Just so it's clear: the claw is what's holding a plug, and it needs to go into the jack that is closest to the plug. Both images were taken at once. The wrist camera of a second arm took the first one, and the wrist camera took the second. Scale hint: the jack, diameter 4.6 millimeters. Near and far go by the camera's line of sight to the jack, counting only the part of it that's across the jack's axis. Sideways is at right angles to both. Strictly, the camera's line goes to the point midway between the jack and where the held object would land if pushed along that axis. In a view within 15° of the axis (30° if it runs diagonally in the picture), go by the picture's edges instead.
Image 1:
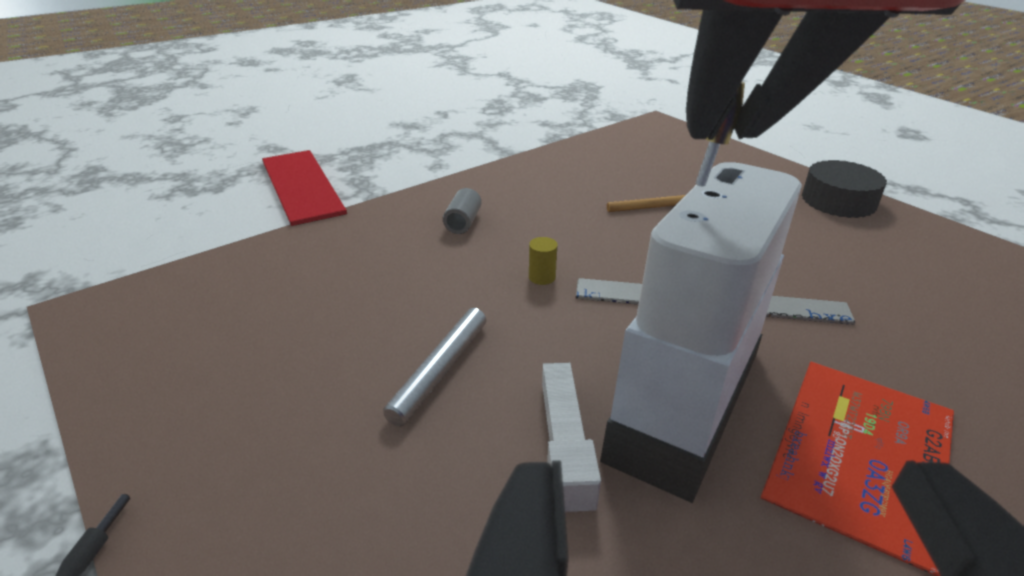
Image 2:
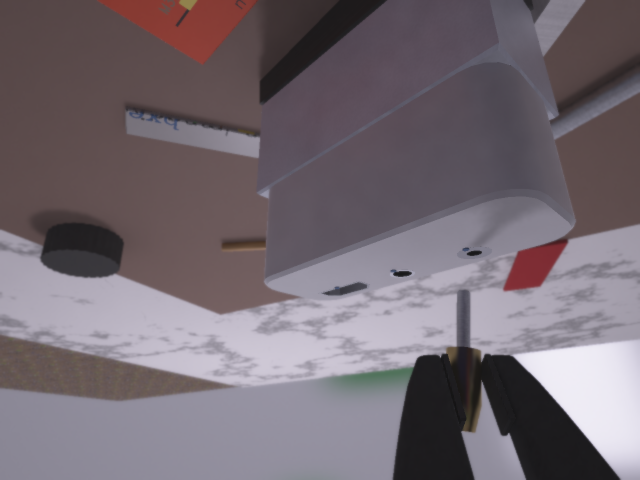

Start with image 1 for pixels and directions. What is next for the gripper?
Tilt the plug's tail end 7 deg left and 4 deg closer to the camera, pivoting on its leading end. Move the plug 5.7 mm closer to the camera. Then slide it straight in.

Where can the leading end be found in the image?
[700, 185]

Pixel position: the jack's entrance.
[692, 216]

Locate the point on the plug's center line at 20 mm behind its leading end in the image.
[717, 134]

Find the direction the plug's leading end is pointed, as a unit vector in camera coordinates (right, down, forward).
[-0.18, 0.86, 0.48]

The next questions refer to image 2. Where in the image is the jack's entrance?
[474, 253]

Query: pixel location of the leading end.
[463, 290]

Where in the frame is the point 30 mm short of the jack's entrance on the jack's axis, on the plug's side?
[489, 353]

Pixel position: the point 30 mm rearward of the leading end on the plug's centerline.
[463, 393]

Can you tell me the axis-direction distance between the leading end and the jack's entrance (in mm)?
10.6 mm

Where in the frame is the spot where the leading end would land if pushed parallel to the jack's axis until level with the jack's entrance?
[459, 258]

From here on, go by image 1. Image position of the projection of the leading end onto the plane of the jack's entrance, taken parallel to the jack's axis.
[694, 210]
